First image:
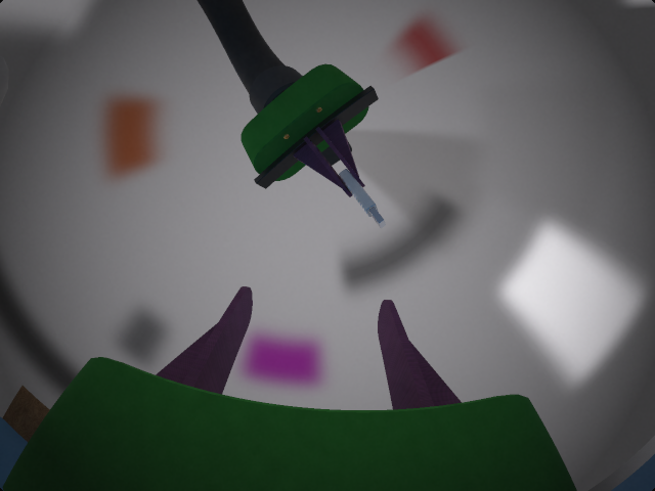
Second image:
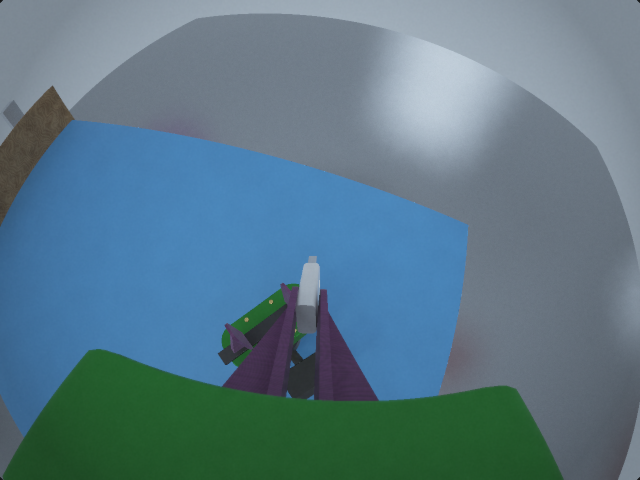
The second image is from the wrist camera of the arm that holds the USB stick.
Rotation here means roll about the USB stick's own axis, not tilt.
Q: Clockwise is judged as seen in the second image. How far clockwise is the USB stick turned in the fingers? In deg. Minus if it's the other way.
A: -7
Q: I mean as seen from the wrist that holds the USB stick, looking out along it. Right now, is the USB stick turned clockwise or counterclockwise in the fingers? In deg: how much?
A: Counterclockwise, 7°
